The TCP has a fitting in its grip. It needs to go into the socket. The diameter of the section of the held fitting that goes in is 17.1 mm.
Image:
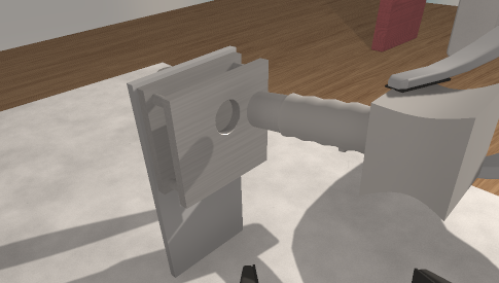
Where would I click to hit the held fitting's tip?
(257, 109)
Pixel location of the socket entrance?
(228, 117)
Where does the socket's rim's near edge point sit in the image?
(216, 113)
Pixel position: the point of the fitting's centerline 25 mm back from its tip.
(300, 117)
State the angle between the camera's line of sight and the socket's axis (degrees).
48
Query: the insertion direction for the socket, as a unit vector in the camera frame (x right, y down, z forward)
[-0.69, -0.45, 0.57]
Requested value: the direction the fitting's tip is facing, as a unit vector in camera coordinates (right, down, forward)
[-0.72, -0.35, 0.60]
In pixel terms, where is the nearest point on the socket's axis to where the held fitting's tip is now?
(243, 123)
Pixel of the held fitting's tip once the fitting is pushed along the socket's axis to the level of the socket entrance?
(241, 103)
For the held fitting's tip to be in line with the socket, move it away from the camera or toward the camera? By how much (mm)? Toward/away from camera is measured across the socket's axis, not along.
6.2 mm toward
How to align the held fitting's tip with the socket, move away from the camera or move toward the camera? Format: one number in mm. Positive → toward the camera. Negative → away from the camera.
6.2
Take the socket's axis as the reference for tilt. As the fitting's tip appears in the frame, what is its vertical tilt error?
Tip tilted down
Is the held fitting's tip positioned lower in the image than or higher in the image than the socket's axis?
Higher
